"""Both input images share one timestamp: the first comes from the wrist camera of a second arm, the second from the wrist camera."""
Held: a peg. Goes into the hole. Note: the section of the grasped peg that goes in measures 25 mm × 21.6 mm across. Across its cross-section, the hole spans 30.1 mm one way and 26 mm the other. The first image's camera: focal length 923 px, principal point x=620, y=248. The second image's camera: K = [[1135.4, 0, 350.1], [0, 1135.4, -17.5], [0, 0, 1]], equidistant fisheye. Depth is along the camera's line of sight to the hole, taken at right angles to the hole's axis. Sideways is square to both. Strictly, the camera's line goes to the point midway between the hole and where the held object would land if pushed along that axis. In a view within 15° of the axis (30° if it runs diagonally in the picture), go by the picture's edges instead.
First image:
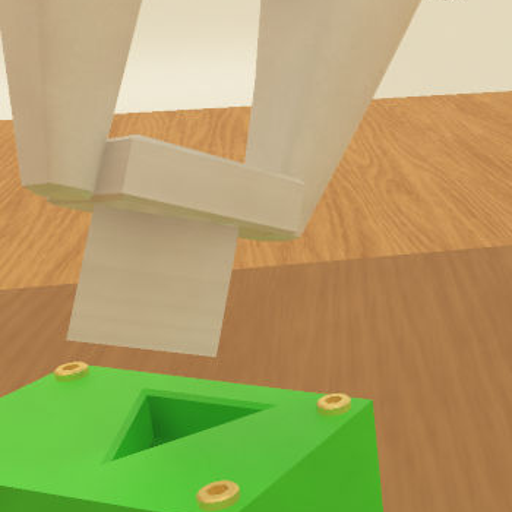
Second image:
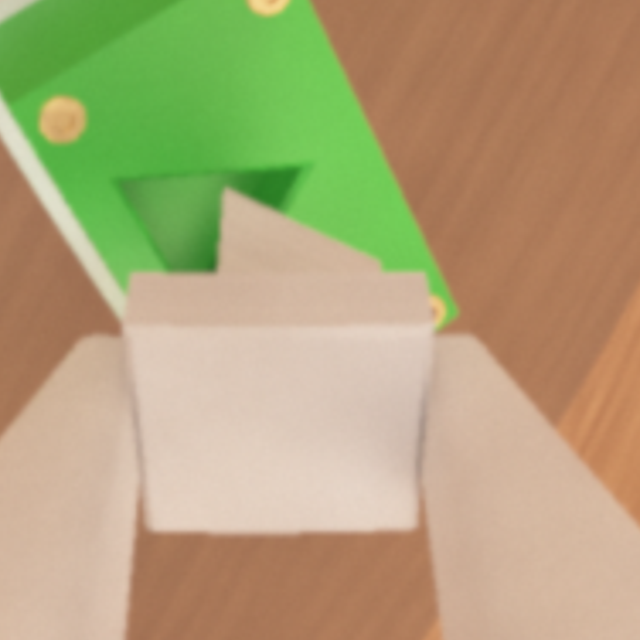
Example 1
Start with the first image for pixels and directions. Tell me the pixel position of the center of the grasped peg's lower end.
x=147, y=348
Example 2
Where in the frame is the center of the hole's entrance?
x=176, y=417
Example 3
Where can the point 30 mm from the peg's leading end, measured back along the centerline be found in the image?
x=176, y=195
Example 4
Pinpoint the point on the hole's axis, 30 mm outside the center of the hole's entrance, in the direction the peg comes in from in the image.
x=153, y=273
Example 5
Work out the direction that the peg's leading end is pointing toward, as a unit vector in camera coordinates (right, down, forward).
[-0.12, 0.98, -0.14]
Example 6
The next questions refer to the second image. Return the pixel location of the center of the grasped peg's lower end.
x=277, y=262
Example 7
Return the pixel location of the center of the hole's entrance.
x=214, y=229
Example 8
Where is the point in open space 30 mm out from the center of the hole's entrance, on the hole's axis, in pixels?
x=297, y=312
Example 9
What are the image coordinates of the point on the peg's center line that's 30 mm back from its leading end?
x=279, y=405
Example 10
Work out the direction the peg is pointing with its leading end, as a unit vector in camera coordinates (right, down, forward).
[-0.06, -0.37, 0.93]
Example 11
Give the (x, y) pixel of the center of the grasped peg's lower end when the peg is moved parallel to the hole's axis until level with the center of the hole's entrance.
x=235, y=221
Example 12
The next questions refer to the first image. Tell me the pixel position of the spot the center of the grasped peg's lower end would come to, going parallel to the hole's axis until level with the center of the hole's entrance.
x=160, y=424
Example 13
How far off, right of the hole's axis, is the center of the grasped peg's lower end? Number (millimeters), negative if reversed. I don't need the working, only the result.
-3.0
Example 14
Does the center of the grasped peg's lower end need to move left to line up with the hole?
No
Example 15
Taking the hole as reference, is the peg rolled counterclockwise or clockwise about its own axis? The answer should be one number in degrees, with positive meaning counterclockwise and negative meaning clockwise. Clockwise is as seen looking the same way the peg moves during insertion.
-24
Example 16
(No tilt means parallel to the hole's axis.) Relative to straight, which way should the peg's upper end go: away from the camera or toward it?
Its upper end should go toward the camera.
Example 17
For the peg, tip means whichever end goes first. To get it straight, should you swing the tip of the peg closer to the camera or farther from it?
farther
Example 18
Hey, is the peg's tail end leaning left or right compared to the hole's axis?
Right
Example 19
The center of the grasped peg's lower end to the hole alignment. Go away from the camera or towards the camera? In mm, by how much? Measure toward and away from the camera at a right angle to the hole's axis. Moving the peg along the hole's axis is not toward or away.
Away, 1.8 mm
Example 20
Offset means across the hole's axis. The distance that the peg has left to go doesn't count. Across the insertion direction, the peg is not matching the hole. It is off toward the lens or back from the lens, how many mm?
Toward the lens, 1.8 mm.
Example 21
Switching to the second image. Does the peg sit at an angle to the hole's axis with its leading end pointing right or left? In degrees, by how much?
Right, 25°
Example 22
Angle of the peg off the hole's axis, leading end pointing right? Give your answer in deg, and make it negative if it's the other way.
+25
